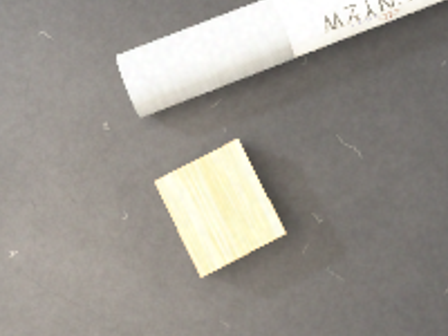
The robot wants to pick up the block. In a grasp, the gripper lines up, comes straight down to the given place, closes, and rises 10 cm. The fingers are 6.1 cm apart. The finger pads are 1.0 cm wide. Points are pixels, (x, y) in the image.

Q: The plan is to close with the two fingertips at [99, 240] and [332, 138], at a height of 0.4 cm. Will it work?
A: Yes.
